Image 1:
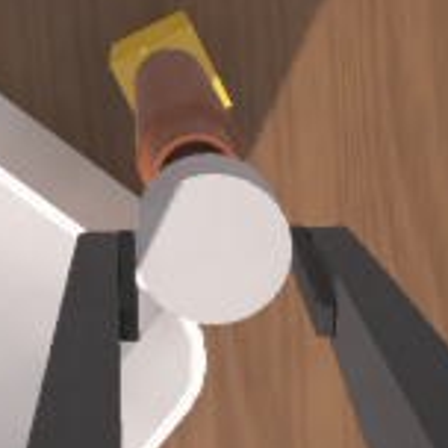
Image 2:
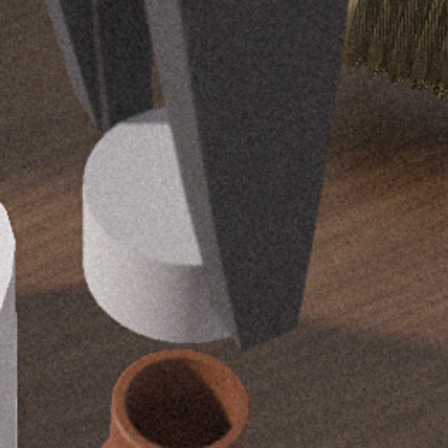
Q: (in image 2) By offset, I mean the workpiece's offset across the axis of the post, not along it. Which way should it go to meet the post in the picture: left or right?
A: Right

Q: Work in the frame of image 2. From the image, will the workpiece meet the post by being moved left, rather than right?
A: No
